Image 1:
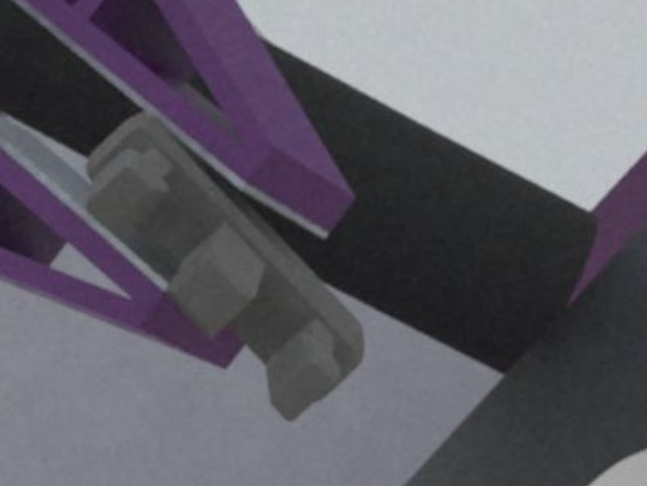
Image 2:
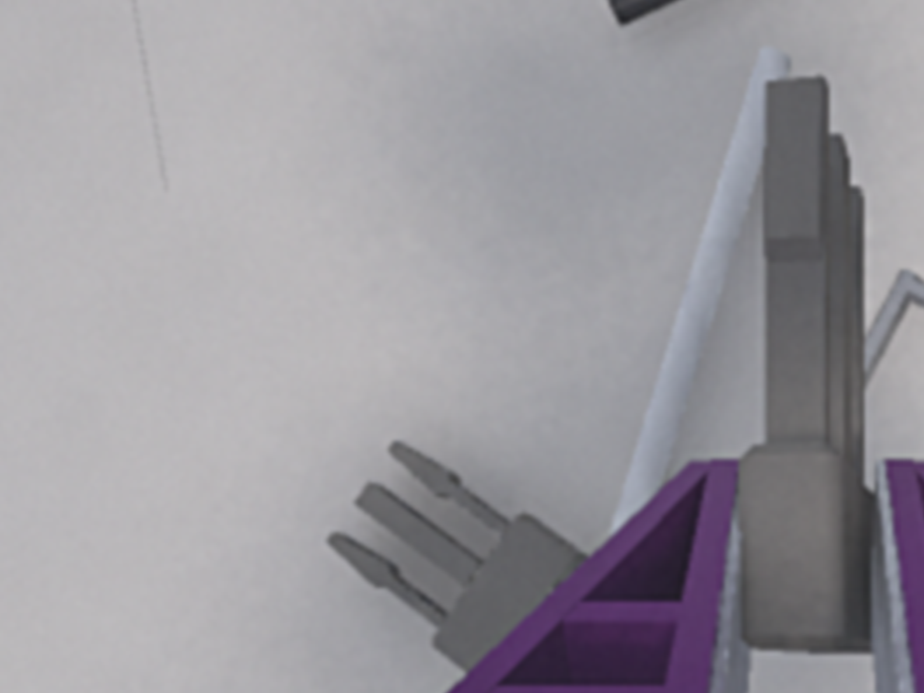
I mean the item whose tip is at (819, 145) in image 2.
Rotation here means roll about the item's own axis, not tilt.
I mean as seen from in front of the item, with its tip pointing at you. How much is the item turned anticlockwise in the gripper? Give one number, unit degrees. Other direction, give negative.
-10
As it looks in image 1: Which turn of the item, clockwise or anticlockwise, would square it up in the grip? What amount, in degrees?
10° anticlockwise
